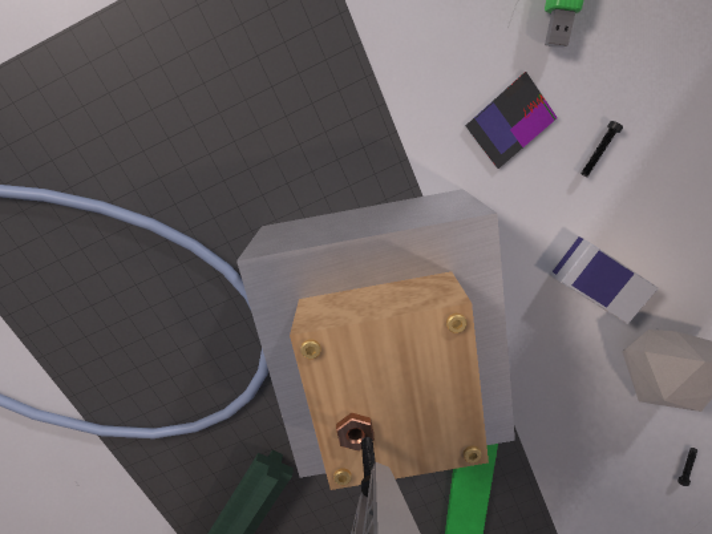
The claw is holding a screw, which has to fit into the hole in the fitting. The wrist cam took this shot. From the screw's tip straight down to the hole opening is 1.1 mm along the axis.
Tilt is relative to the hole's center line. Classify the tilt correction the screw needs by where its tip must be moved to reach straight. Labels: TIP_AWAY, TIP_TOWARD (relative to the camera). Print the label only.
TIP_TOWARD

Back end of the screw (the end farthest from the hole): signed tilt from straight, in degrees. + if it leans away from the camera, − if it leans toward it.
-3°

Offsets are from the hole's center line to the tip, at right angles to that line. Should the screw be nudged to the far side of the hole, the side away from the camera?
No

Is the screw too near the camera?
No

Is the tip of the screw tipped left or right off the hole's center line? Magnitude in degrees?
Left, 2 deg

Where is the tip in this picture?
(366, 441)

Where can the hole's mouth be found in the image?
(355, 435)

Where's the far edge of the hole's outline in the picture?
(355, 441)

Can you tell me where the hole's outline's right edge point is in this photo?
(362, 435)

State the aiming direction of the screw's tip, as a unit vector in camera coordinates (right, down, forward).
[-0.07, -0.33, 0.94]

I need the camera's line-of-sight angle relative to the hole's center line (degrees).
36 deg

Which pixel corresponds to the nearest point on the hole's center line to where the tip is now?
(355, 437)

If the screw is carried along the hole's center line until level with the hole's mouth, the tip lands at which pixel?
(366, 439)
